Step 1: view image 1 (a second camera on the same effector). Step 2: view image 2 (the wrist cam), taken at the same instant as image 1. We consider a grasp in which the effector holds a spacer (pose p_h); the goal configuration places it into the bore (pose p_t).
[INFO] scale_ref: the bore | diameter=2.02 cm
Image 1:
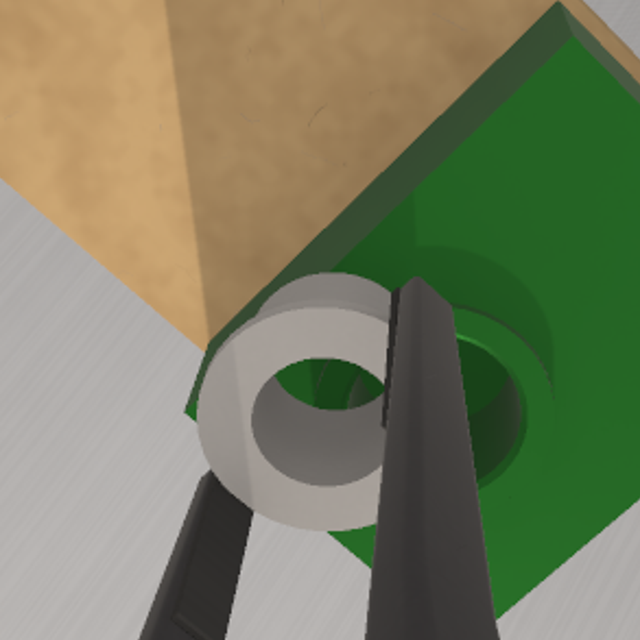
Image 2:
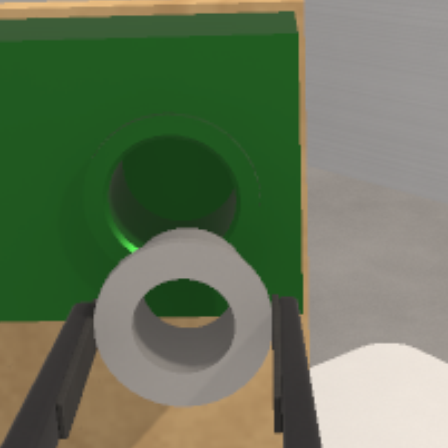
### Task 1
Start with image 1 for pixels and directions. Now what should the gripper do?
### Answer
Tilt the spacer's rear end 3 degrees closer to the camera, pivoting on its leading end. Shift the spacer 12.0 mm right and 7.7 mm farther from the camera. Then slide it straight in.
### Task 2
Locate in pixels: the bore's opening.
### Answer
(434, 417)
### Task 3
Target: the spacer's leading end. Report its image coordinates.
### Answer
(334, 351)
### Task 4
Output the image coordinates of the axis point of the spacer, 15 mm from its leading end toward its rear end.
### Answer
(326, 414)
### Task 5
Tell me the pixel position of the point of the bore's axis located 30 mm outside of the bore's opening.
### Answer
(434, 551)
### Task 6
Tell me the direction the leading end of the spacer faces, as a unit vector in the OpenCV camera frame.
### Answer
[-0.02, -0.42, 0.91]
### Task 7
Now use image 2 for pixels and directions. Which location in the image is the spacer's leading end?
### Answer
(188, 285)
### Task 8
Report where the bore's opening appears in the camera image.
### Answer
(171, 201)
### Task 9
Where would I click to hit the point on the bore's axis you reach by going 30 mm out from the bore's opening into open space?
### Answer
(153, 275)
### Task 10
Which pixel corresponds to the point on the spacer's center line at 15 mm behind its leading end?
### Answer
(184, 321)
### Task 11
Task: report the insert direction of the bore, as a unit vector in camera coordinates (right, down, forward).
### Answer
[-0.01, -0.38, 0.93]
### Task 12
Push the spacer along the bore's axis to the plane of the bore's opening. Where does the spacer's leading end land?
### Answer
(188, 283)
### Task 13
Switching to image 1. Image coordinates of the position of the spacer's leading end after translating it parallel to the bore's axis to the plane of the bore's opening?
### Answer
(334, 349)
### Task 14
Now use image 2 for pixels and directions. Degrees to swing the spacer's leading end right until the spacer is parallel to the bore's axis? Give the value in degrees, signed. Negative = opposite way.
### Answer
+1
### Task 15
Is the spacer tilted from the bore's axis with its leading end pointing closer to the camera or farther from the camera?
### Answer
farther
